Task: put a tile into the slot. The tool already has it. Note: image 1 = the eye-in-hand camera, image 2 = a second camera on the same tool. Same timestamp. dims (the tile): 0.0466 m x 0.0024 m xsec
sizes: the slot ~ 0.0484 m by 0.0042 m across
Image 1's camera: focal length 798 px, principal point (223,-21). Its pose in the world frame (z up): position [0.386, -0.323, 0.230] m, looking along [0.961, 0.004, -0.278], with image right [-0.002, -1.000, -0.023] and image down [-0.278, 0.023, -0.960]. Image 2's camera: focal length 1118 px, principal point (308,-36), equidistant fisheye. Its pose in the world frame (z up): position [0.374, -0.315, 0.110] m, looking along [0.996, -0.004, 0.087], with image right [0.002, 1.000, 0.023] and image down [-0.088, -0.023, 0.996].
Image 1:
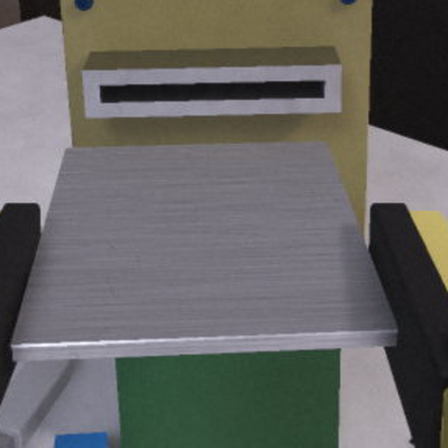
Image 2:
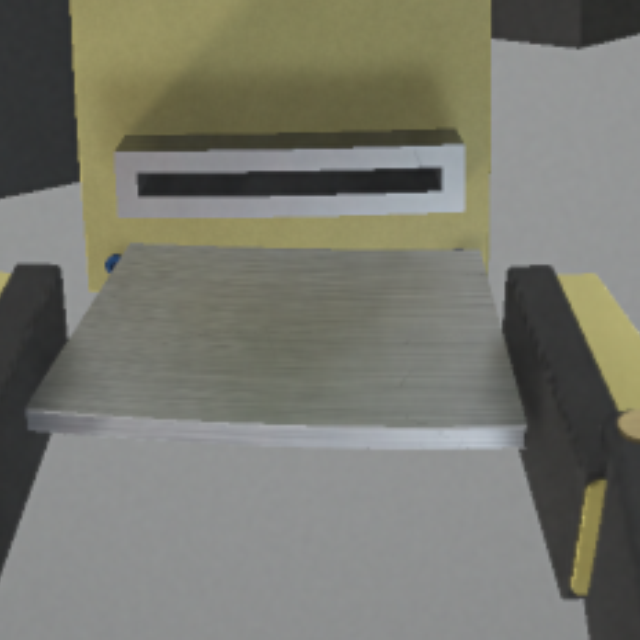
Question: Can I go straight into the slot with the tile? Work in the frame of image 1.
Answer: Not yet. Tilt the tile's rear end 3° left, pivoting on its leading end. Shift the tile 2.5 mm right and 1.6 mm away from the camera. Then guide it straight in.
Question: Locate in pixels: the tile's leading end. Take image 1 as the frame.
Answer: (197,149)
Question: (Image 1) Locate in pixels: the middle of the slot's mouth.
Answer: (212,91)
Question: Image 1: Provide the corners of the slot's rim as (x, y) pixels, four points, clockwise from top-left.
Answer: (99,85), (325,80), (324,98), (100,103)
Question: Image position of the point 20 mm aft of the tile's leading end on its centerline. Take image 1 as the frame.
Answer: (200,211)
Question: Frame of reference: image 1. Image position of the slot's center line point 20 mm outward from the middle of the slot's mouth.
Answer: (211,134)
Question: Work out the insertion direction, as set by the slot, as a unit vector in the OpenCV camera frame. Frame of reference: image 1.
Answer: [0.00, -0.28, 0.96]
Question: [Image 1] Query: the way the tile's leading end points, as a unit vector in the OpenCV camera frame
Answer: [-0.06, -0.28, 0.96]
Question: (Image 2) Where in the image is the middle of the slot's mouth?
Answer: (289,183)
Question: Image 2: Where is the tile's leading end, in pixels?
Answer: (303,256)
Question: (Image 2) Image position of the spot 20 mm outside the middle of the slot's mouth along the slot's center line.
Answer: (287,223)
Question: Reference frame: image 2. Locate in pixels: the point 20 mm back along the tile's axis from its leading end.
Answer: (293,314)
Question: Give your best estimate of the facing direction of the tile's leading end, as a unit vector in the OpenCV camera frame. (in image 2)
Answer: [0.06, -0.09, 0.99]
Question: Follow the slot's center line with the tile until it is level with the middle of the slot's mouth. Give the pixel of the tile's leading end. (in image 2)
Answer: (304,193)
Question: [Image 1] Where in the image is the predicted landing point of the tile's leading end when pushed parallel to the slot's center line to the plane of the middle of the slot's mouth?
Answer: (201,84)
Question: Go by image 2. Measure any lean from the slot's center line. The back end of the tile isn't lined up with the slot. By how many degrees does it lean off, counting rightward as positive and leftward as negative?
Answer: -3°
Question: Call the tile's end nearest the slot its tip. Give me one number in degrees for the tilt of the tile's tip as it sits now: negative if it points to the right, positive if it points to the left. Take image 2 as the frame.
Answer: -3°
